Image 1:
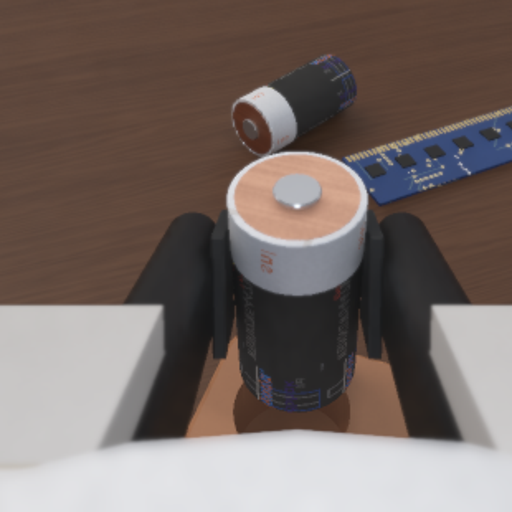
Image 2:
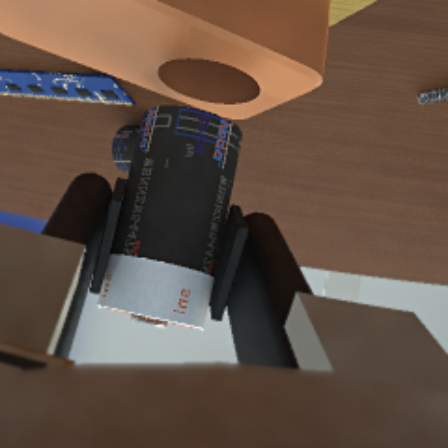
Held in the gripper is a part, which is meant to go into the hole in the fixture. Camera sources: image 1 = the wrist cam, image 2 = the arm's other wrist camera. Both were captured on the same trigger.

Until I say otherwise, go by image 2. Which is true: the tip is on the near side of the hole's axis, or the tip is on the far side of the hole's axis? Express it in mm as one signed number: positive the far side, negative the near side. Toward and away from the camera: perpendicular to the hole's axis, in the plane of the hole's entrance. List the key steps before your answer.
Image 2: tip at (192, 125), hole at (208, 82)
Image 1: tip at (297, 360), hole at (291, 408)
Let g be the gap along the axis, d the offset away from image 2's camera, and s the offset to the right in image 2
s ≈ -1.7 mm
In image 2 it looks 11.4 mm out along the axis: 0.92 g + 0.4 d = 11.4
In image 1 it looks 10.0 mm out along the axis: 0.54 g + 0.84 d - 0.06 s = 10.0
Solving: g = 10.1 mm, d = 5.3 mm
So: 5.3
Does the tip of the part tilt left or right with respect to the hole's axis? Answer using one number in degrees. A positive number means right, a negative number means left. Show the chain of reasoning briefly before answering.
Tip at (192, 125)
50 mm back along its center line: (149, 319)
If it were straight, that would be at (149, 319)
The difference has a component of 0.0 px left
At about 4.21 px/mm, that's 0.0 / 4.21 = 0.0 mm
Its tail end leans asin(0.0 / 50) = 0° that way
So: 0
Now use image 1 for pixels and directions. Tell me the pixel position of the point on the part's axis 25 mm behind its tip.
(297, 285)
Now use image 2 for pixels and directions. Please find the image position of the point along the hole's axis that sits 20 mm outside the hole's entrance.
(193, 156)
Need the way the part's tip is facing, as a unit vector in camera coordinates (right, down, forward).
[0.21, -0.92, 0.34]
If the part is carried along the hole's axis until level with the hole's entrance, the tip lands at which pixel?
(200, 89)
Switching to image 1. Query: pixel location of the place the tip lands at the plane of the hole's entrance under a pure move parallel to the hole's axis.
(297, 387)
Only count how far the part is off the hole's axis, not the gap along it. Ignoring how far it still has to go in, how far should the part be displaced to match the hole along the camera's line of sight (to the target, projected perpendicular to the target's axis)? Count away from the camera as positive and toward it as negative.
-5.4 mm
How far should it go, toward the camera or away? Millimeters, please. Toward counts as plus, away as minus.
+5.4 mm
